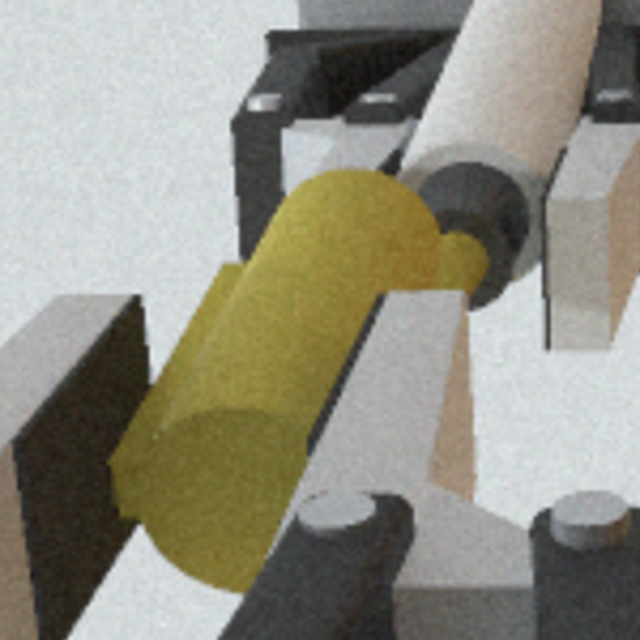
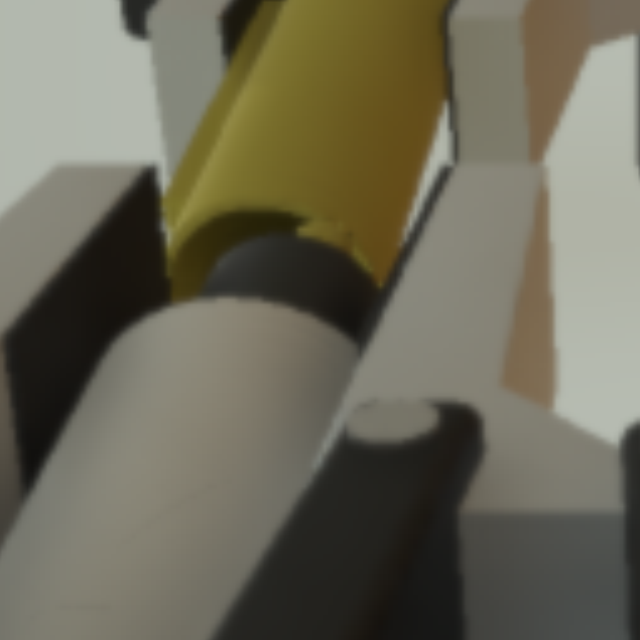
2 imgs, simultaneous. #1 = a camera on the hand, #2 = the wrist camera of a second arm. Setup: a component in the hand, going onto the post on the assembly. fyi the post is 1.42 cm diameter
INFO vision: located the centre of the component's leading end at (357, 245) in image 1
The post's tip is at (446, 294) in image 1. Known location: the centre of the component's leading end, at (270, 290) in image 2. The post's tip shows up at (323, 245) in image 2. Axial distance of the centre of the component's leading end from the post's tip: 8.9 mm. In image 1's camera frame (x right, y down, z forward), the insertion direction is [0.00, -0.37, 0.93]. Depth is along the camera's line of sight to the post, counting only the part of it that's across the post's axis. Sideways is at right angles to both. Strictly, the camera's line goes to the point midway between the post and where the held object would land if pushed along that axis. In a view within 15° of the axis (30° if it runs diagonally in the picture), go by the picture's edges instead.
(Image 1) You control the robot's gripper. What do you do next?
Move the component 10.4 mm right and 6.1 mm away from the camera. Then push it straight on.
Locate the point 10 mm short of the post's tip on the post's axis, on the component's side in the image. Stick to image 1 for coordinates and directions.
(432, 335)
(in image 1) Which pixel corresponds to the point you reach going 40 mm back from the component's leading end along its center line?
(268, 454)
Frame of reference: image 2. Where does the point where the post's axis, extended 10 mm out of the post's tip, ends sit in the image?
(351, 177)
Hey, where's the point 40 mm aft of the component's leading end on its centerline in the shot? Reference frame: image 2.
(366, 49)
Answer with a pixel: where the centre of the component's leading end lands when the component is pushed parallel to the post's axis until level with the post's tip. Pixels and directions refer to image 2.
(242, 354)
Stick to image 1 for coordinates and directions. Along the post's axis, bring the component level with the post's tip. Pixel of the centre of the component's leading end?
(372, 212)
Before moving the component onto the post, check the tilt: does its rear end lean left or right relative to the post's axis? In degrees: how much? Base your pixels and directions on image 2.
Left, 1°
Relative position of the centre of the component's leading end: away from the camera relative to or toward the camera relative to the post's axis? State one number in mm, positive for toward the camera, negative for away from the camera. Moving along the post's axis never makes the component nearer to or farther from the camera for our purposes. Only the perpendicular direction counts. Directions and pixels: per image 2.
-11.8
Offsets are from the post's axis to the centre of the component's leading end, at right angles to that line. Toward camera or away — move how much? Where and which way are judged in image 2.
11.8 mm toward the camera.
